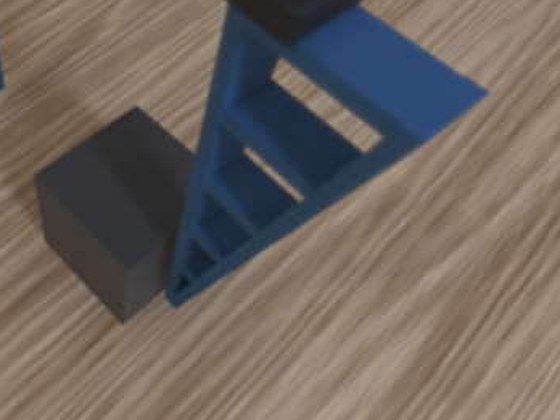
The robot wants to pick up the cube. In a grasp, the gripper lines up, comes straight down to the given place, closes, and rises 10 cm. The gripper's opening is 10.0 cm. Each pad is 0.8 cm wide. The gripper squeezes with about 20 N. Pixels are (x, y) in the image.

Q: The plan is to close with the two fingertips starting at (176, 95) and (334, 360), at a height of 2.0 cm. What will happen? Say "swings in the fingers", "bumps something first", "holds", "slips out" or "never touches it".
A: never touches it
